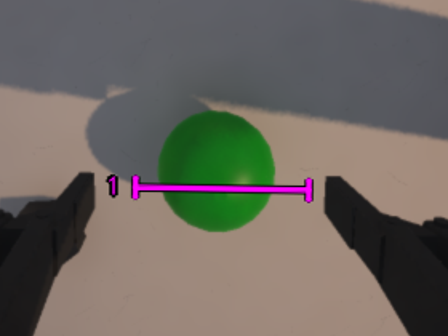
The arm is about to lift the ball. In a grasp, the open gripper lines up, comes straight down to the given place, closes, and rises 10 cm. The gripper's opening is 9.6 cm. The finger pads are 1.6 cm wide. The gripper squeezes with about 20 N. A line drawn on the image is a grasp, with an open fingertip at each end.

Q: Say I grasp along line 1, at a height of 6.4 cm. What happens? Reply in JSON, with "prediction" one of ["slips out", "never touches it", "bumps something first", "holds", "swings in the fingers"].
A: {"prediction": "slips out"}
